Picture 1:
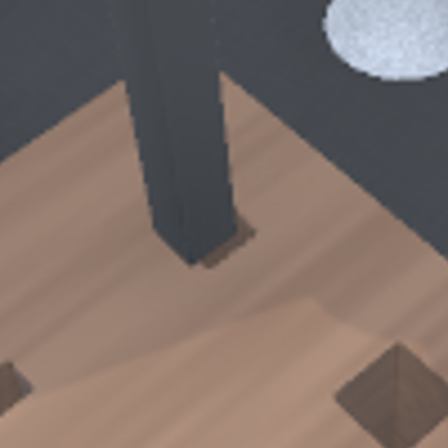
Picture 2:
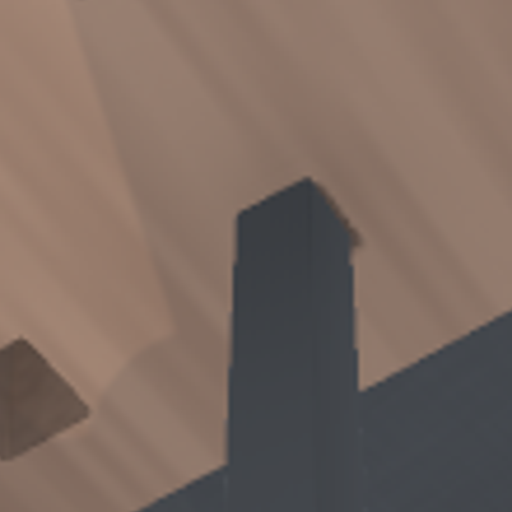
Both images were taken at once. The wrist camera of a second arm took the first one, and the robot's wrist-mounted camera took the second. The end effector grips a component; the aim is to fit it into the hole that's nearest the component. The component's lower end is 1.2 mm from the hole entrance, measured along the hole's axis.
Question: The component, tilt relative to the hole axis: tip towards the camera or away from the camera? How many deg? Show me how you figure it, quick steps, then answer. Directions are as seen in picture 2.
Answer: If it were straight, the component would be seen about 33° from end-on
It's seen about 32° from end-on
Its rear end leans 33 - 32 = 1° towards the camera, so its tip points away from the camera
Answer: 1 degree away
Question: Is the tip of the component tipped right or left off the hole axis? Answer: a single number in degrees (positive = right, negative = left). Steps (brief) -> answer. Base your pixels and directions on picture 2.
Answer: Tip at (293, 224)
30 mm back along its center line: (295, 456)
If it were straight, that would be at (317, 459)
The difference has a component of 21.5 px left
At about 14.54 px/mm, that's 21.5 / 14.54 = 1.5 mm
Its rear end leans asin(1.5 / 30) = 3° that way, so its tip points right
Answer: 3
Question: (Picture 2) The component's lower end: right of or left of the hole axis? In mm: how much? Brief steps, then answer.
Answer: Tip at (293, 224), hole at (303, 236)
Gap along the axis ≈ 1.2 mm
Pushed straight in, it lands at (293, 216)
Its miss has a component of 8.1 px left
Scale that way ≈ 11.94 px/mm
Offset = 8.1 / 11.94 = 0.7 mm
Answer: 0.7 mm left
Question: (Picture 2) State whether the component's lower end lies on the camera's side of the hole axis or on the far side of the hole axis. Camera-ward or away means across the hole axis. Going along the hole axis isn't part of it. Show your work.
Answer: Picture 2: tip at (293, 224), hole at (303, 236)
Picture 1: tip at (195, 232), hole at (212, 229)
Let g be the gap along the axis, d the offset away from picture 2's camera, and s the offset to the right in picture 2
s ≈ -0.7 mm
In picture 2 it looks -1.1 mm out along the axis: 0.55 g + 0.84 d = -1.1
In picture 1 it looks -2.0 mm across the axis (right is positive): 0.99 d - 0.12 s = -2.0
Solving: g = 1.2 mm, d = -2.1 mm
Answer: Camera's side
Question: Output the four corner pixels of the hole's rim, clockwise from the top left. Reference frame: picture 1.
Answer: (167, 229), (216, 193), (257, 230), (209, 267)
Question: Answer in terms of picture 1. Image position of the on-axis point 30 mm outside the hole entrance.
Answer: (191, 56)
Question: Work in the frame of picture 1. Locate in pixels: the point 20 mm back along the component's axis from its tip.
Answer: (179, 130)
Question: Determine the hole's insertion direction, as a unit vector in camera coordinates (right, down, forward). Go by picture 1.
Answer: [-0.01, 0.50, 0.86]
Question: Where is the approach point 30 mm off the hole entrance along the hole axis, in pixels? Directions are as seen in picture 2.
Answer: (328, 469)
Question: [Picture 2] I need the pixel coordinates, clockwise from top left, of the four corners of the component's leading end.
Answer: (234, 212), (308, 173), (352, 236), (279, 273)
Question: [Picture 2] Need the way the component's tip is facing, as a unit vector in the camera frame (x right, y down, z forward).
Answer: [-0.07, -0.51, 0.86]
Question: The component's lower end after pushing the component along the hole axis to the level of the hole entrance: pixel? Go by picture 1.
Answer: (196, 238)
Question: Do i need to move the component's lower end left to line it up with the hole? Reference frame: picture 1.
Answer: No
